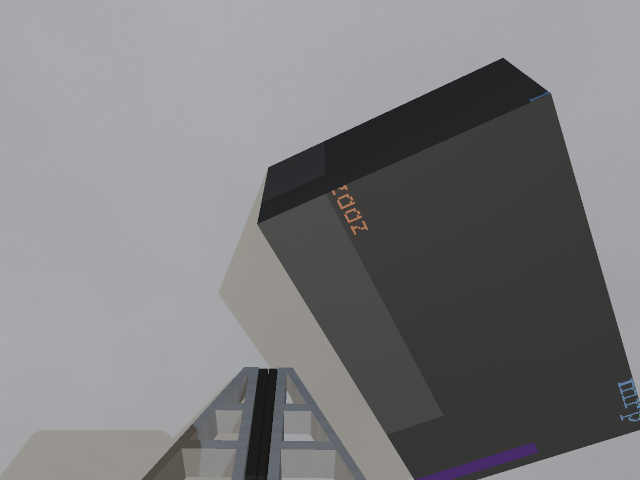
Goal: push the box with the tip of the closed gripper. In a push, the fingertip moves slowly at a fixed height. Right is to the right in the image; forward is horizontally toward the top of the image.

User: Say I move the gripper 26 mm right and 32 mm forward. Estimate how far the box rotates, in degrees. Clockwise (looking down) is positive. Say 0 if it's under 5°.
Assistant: 23
